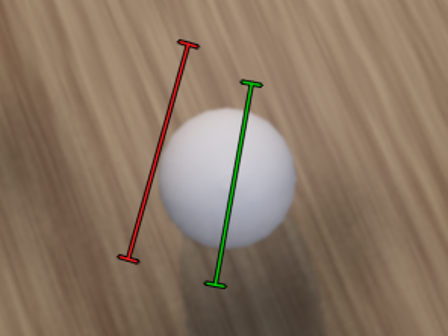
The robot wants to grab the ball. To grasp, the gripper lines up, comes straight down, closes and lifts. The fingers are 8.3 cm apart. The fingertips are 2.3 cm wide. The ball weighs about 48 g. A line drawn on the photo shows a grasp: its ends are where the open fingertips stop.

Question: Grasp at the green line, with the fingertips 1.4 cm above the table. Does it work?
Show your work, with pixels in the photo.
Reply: Open fingertips: (215, 284) and (251, 83)
Way in: clear.
The fingers overlap it by 3.9 cm from their tips.
Width at the pads: 5.2 cm
Once gripped, the pads press on it head-on.
Weight: about 48 g
Center of mass: (227, 177), 0.4 cm horizontally from the middle of where it's gripped
The pads can hold that.
Answer: Yes.
